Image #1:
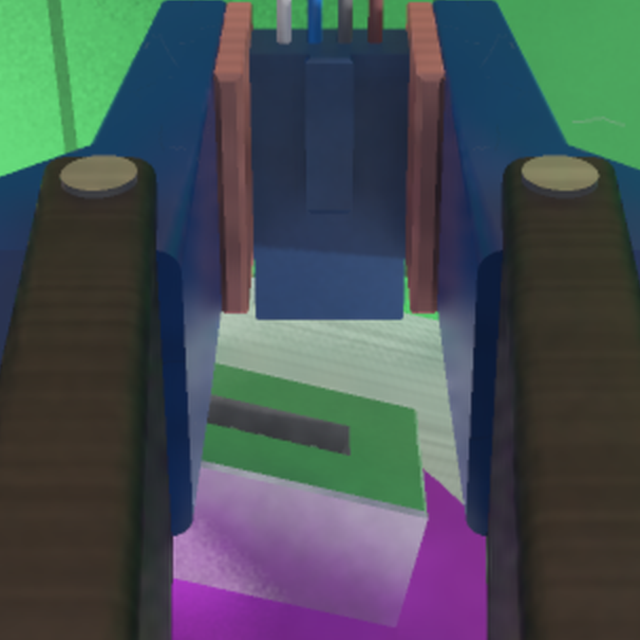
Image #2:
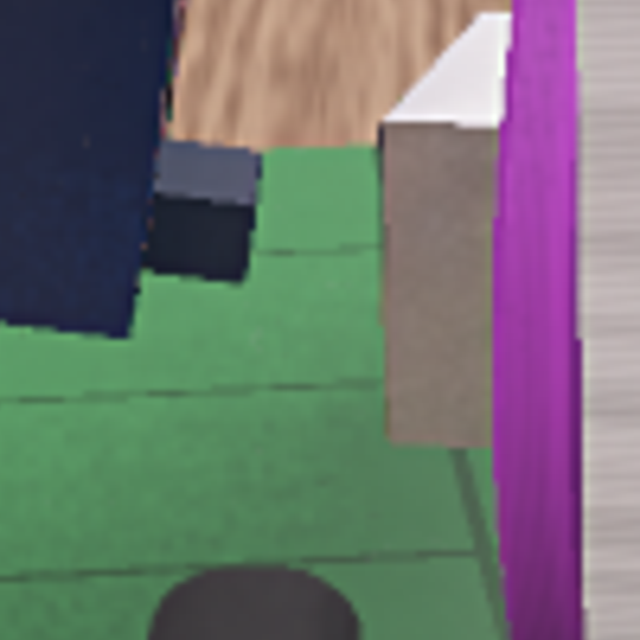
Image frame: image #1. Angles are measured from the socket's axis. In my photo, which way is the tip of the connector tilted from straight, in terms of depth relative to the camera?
Away from the camera

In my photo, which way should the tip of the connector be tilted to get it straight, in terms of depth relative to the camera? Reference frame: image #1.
Toward the camera

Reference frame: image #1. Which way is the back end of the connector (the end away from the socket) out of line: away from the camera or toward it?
Toward it

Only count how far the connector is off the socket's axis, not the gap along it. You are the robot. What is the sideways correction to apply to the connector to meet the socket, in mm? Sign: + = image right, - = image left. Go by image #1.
-1.8 mm

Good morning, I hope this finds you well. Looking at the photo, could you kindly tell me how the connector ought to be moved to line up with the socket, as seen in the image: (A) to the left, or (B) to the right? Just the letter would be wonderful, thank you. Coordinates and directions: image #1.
A

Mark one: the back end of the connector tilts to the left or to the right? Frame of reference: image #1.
left

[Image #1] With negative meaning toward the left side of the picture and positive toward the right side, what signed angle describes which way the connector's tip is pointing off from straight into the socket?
+13°

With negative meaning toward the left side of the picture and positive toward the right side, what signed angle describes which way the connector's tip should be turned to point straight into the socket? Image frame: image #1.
-13°

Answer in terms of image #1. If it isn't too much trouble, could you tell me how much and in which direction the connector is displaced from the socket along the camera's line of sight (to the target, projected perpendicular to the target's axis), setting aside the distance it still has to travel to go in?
1.3 mm away from the camera
